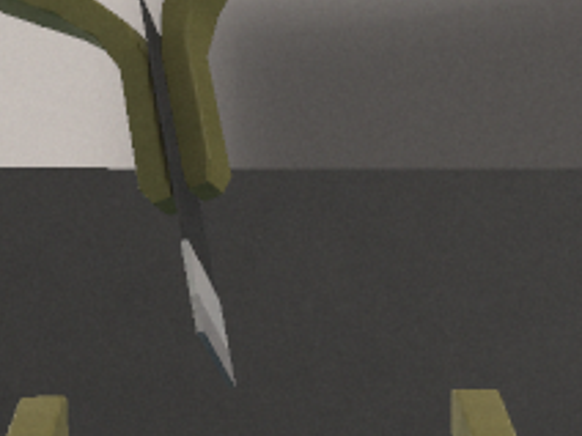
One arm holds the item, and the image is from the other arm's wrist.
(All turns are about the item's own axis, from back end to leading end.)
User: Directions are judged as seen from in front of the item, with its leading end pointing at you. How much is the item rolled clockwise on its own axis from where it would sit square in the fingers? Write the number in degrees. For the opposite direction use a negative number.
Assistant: 16
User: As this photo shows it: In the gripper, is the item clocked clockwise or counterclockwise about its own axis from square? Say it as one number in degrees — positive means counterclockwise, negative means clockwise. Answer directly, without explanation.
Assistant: -16
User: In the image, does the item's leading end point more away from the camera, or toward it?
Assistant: toward
